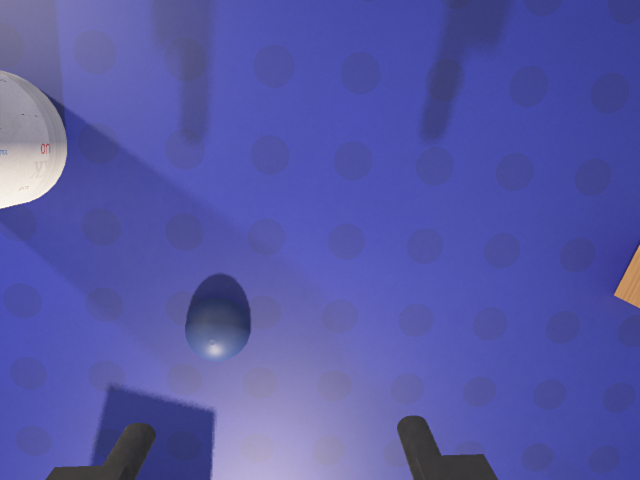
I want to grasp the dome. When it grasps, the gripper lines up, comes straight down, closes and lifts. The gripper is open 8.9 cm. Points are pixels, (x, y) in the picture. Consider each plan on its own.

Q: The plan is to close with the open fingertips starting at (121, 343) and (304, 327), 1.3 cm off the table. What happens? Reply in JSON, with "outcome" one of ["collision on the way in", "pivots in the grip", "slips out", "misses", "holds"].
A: {"outcome": "slips out"}

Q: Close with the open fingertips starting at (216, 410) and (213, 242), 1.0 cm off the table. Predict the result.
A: It slips out of the fingers as they lift.
